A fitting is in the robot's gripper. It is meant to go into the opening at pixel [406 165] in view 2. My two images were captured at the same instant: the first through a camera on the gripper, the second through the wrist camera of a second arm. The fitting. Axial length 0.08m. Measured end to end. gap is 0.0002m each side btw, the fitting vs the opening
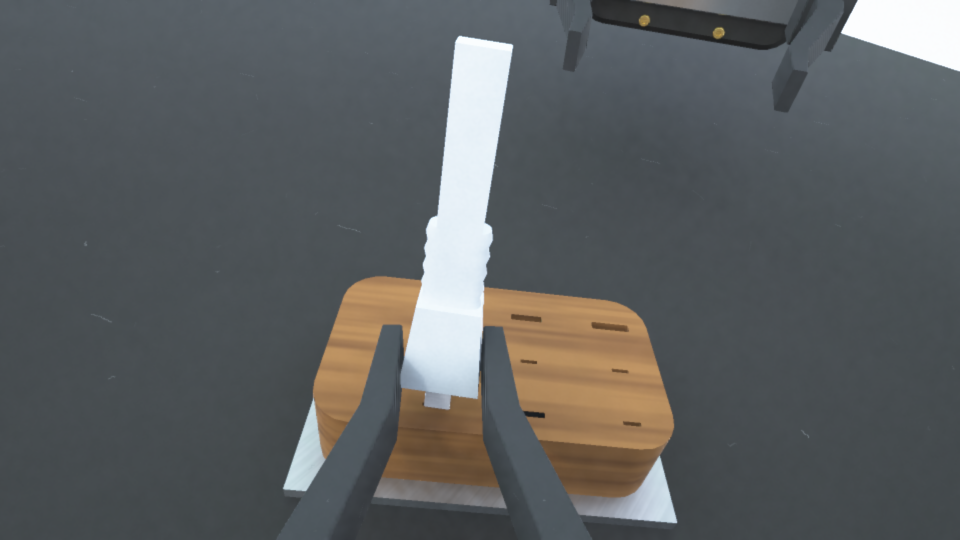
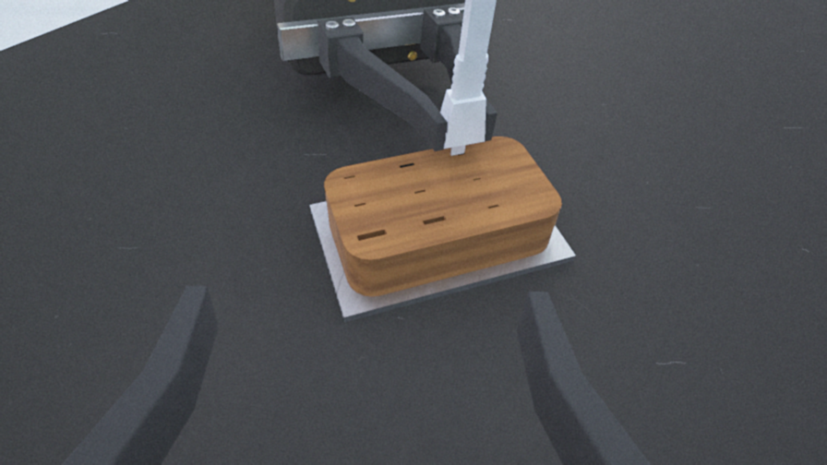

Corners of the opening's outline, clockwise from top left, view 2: (398, 165), (413, 162), (414, 165), (400, 168)
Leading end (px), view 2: (457, 153)
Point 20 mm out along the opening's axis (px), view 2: (408, 126)
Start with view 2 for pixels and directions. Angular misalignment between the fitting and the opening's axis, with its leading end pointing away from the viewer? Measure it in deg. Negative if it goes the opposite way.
6
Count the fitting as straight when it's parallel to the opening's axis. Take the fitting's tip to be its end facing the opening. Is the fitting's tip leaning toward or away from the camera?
It's leaning away from the camera.
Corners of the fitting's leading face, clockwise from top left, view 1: (424, 402), (449, 406), (449, 409), (423, 406)
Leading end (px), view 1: (436, 406)
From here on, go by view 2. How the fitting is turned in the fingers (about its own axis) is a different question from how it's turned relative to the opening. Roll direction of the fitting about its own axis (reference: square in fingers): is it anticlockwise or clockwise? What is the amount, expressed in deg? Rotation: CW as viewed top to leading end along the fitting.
Clockwise, 6°
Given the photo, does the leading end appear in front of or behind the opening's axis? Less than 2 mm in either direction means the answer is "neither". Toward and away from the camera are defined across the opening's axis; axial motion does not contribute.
Behind
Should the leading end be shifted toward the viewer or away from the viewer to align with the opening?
Toward
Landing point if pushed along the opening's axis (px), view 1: (436, 407)
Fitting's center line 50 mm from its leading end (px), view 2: (472, 53)
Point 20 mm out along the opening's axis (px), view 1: (548, 359)
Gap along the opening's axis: 0.4 mm
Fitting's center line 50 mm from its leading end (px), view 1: (461, 219)
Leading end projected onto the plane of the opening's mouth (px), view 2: (457, 154)
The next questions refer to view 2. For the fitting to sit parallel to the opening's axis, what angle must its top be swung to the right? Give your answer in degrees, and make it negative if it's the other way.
-1
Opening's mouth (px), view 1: (531, 414)
